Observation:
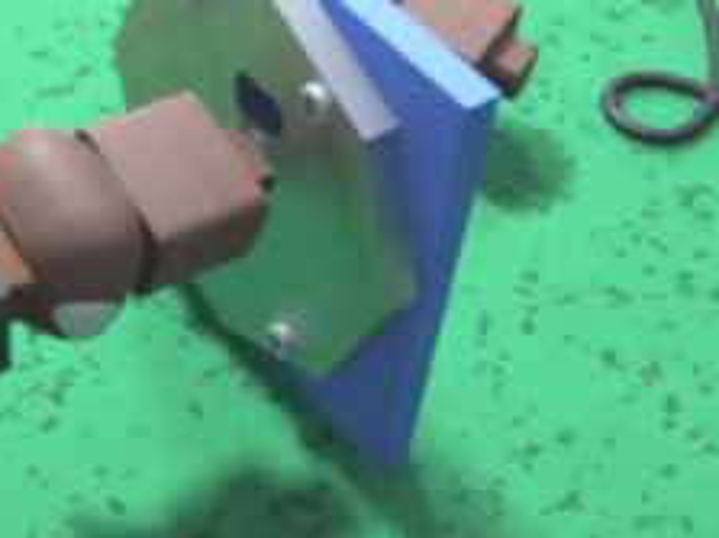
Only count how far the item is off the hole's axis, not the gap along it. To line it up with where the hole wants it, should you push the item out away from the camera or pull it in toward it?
Pull in
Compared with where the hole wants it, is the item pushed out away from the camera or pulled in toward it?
Pushed out
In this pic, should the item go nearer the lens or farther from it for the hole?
Nearer
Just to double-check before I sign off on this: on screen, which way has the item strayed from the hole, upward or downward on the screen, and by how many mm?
Downward, 8.1 mm
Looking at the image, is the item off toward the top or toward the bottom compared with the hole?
It's off toward the bottom of the image.
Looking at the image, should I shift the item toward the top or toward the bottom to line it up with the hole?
Shift it toward the top of the image.
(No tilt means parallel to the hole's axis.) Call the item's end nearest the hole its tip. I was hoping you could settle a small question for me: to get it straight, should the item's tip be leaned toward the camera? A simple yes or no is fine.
Yes
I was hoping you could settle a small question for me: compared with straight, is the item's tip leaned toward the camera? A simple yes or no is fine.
No
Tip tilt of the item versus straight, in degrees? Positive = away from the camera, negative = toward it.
+3°
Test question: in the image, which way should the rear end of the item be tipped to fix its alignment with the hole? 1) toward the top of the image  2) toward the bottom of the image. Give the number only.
2
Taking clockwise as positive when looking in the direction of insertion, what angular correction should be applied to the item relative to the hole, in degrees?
-15°
